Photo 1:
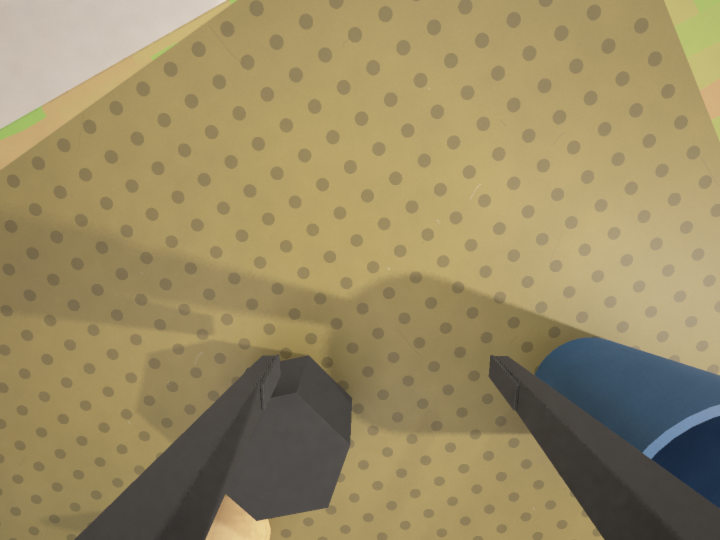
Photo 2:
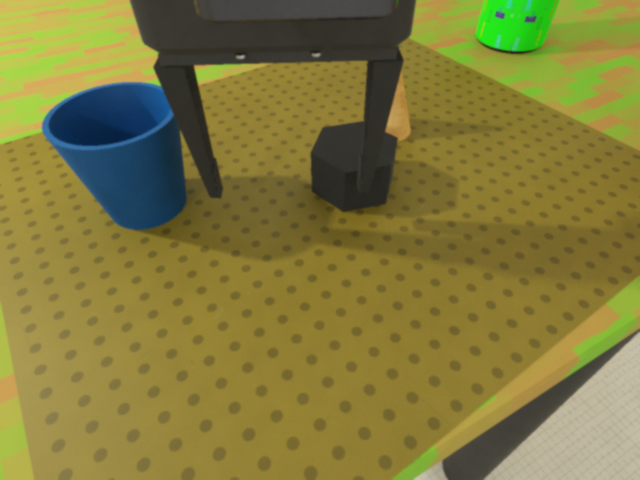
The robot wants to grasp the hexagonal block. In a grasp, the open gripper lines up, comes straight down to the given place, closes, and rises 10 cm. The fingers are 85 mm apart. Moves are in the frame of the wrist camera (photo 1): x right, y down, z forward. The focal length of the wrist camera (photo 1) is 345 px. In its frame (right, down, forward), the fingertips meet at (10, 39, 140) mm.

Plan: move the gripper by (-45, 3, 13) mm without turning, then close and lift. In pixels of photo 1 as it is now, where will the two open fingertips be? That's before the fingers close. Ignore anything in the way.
(186, 364) and (377, 365)

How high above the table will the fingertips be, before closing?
16 mm

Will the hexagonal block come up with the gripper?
No
